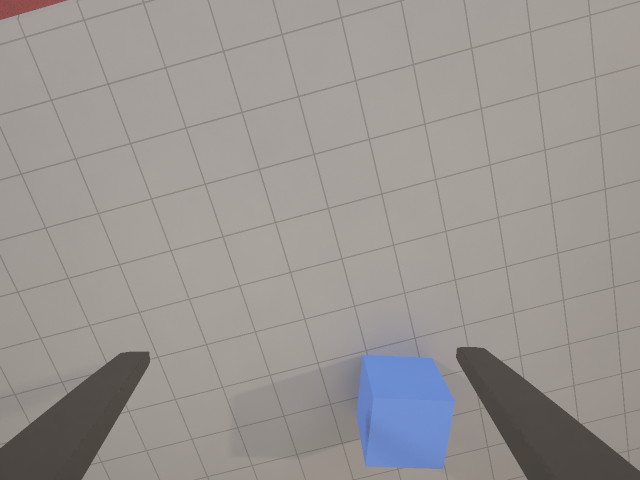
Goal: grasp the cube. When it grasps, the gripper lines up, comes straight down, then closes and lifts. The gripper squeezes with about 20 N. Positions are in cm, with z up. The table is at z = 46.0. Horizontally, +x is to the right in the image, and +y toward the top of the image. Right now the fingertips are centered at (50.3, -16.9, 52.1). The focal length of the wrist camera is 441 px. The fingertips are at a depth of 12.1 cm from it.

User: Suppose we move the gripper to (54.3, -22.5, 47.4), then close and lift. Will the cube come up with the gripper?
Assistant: Yes
